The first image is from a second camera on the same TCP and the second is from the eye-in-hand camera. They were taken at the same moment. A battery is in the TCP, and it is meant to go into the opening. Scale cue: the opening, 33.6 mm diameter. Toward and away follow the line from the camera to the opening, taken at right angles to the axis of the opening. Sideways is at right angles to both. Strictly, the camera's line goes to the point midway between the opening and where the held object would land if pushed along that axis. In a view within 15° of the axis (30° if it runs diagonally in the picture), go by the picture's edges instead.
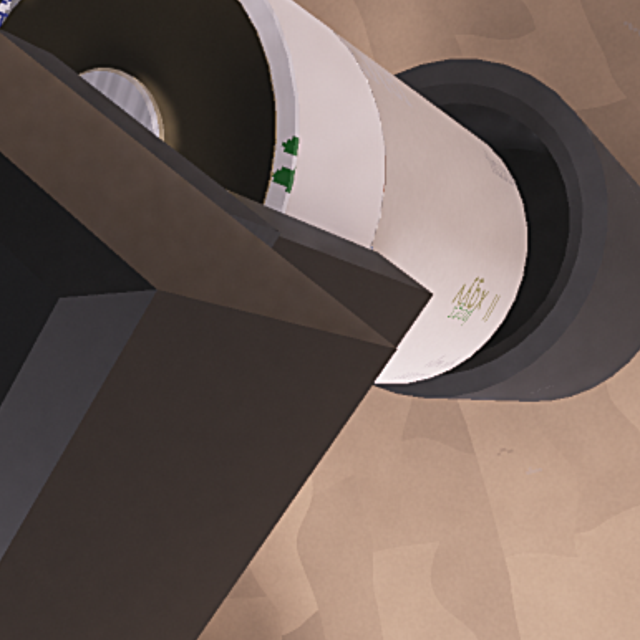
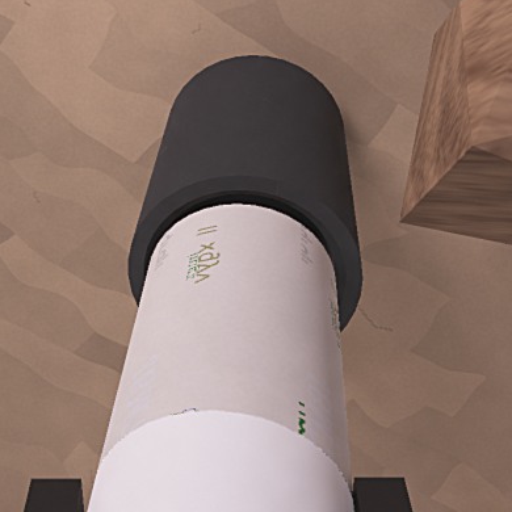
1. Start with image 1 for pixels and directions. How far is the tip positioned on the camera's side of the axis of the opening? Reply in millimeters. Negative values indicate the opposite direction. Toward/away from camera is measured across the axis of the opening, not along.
-1
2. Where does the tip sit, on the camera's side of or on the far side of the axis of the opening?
Far side
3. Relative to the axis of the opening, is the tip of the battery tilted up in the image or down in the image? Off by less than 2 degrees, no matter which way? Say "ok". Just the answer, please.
ok
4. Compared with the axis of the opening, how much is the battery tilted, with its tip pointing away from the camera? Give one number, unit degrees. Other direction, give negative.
0
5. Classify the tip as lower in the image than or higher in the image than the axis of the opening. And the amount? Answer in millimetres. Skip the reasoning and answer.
4 mm lower
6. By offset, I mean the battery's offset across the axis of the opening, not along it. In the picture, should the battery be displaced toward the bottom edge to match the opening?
No
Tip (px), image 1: [398, 252]
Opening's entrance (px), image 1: [435, 231]
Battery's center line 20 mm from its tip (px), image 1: [331, 229]
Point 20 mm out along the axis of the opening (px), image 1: [377, 205]
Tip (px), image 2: [241, 283]
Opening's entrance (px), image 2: [243, 277]
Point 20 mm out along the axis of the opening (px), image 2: [237, 354]
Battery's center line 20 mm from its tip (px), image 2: [234, 366]
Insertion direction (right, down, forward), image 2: [0.09, -0.37, 0.92]
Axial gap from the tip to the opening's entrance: 7 mm
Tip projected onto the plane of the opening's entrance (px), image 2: [243, 258]
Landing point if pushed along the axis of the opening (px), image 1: [417, 259]
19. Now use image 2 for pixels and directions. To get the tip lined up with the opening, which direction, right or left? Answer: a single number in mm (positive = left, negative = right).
0
